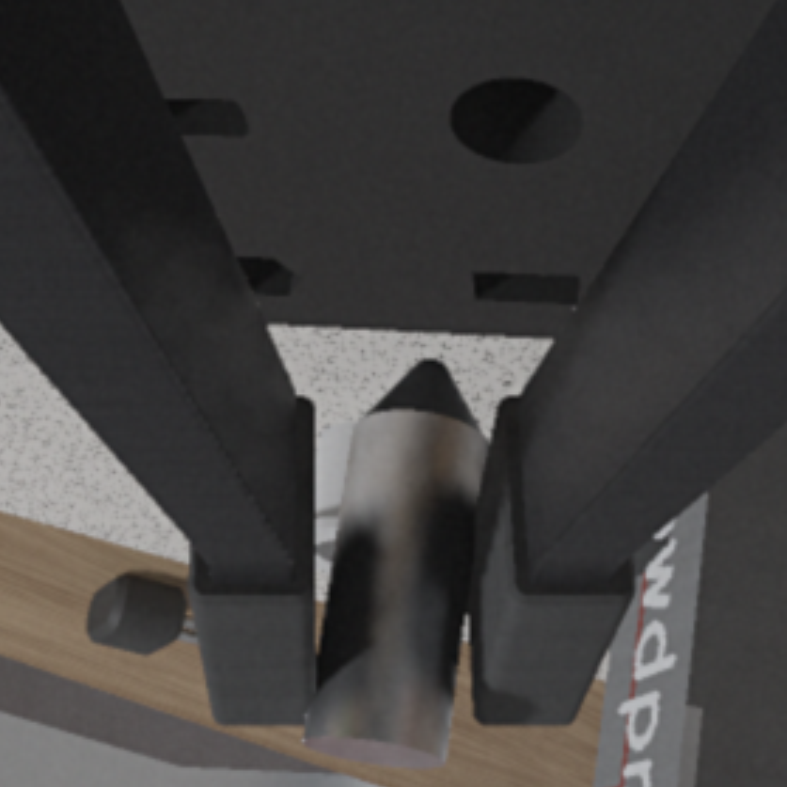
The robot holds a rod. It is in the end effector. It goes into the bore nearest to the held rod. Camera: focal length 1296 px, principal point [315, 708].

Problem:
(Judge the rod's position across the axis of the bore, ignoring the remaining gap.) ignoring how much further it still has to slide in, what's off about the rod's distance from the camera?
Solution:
it's too close
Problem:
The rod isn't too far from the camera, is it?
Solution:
No, it isn't.
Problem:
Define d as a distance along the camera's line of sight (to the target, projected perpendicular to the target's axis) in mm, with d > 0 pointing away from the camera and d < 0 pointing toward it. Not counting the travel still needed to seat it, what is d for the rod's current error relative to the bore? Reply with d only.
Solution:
-1.5
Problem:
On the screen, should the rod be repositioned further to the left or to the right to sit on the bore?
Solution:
It should be repositioned further to the right.
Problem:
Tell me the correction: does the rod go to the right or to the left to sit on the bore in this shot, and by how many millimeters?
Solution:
To the right, 4.9 millimeters
